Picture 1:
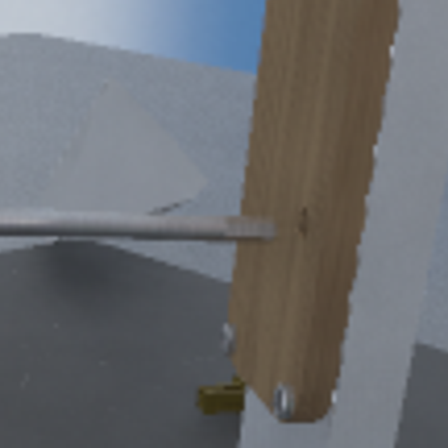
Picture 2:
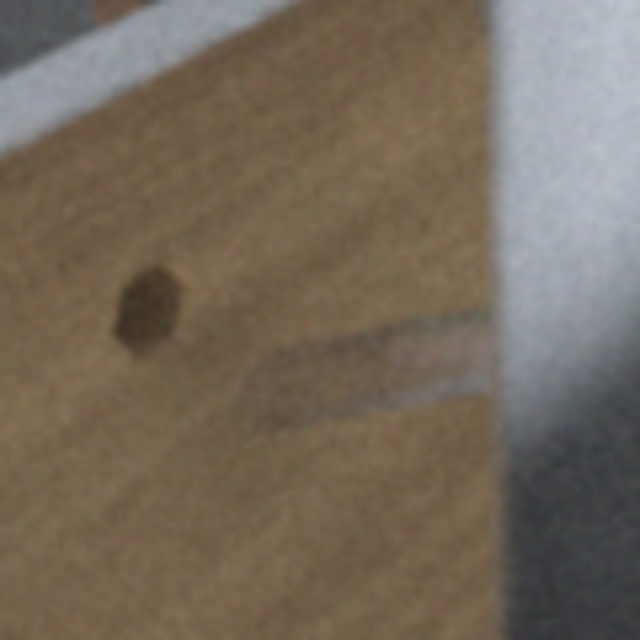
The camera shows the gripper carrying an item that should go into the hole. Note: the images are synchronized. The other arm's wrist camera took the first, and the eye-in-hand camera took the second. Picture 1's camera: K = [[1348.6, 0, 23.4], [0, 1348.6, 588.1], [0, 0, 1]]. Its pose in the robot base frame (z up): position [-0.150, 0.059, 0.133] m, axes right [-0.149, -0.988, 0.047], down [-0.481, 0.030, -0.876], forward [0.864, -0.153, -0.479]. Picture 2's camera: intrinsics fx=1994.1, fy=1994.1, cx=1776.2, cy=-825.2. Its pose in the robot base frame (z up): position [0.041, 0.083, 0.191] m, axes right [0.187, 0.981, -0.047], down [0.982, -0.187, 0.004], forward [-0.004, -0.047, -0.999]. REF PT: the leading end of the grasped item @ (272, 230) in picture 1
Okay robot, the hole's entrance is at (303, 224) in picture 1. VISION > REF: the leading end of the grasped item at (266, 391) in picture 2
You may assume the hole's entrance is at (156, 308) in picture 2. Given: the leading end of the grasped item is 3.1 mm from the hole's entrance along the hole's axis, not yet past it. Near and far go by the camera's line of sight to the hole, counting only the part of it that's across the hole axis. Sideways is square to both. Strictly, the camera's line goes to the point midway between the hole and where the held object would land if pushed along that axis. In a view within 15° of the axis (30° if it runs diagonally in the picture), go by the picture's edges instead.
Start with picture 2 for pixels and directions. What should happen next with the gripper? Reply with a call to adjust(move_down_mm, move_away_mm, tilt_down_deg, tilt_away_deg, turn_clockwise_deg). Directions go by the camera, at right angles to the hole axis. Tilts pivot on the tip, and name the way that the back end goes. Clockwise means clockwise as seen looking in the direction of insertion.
adjust(-5.6, -5.9, 1, 2, 10)
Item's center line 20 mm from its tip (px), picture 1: (172, 227)
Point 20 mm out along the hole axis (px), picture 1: (198, 223)
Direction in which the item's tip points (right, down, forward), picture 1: [0.98, -0.02, 0.20]
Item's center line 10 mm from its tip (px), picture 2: (414, 362)
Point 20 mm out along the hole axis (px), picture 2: (468, 255)
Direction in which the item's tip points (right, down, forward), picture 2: [-0.97, 0.22, 0.07]
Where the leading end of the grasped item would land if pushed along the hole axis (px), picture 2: (220, 399)
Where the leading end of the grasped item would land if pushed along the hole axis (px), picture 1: (288, 230)
